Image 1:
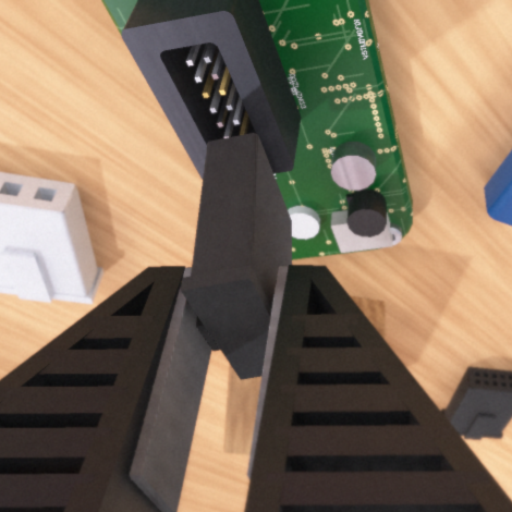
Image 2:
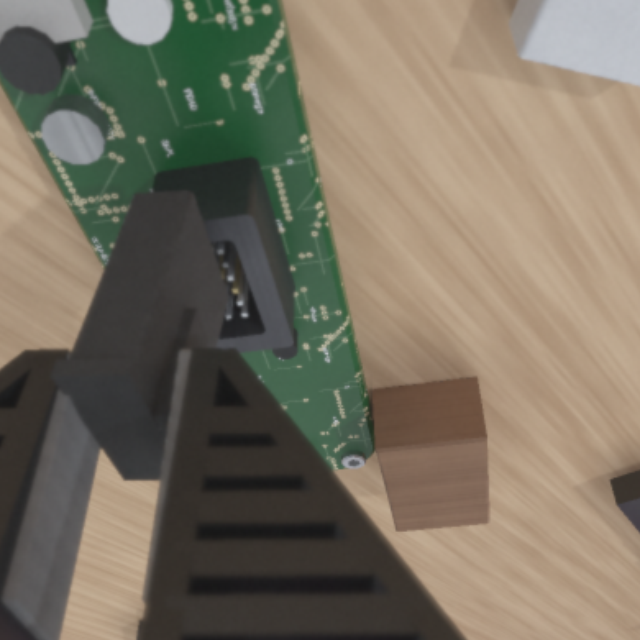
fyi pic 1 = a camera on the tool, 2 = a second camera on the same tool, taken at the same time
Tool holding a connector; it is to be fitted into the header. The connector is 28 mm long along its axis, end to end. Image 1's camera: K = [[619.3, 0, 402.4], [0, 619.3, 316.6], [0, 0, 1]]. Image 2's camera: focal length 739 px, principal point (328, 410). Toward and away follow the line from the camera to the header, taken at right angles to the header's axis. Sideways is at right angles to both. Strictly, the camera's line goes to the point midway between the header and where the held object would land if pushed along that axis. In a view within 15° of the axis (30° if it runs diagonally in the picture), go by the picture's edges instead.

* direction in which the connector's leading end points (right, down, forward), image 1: [-0.11, -0.79, 0.61]
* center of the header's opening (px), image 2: (223, 293)
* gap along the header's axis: 3.3 mm
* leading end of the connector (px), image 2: (184, 248)
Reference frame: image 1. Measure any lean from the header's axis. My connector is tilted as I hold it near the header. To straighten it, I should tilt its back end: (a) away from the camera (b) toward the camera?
a
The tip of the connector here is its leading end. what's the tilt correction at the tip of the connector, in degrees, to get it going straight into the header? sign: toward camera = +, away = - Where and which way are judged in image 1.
+3°
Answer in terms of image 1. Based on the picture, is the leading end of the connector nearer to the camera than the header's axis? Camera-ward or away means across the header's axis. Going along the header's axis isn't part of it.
no
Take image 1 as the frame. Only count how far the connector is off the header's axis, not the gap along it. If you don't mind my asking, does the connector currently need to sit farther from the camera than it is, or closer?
closer
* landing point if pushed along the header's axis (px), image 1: (255, 170)
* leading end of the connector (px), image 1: (252, 184)
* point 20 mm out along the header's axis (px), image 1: (187, 206)
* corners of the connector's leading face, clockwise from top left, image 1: (205, 140), (257, 130), (292, 222), (248, 230)
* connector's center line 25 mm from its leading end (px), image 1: (245, 312)
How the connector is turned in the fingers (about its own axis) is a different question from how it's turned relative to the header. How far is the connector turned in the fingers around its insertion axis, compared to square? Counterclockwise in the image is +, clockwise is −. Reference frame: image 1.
8°
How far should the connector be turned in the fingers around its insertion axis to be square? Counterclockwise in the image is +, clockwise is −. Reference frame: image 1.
-8°
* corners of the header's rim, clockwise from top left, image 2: (174, 247), (233, 239), (267, 333), (215, 340)
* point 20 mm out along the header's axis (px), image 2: (211, 406)
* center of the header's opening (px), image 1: (215, 107)
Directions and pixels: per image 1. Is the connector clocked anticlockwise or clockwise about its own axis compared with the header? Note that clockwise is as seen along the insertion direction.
clockwise
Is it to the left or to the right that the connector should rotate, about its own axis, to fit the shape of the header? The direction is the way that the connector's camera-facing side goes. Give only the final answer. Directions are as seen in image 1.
left
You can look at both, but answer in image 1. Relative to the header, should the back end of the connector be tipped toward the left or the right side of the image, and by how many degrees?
Toward the left side, 5 degrees
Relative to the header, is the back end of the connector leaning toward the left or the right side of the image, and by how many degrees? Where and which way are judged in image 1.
Toward the right side, 5 degrees
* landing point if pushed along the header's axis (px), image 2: (187, 231)
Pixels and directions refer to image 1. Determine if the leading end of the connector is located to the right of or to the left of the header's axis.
right
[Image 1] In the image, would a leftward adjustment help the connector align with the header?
Yes
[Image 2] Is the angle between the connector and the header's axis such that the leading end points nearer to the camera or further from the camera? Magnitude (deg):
nearer, 2 degrees
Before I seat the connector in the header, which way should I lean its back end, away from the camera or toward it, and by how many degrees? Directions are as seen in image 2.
Toward the camera, by 2 degrees.
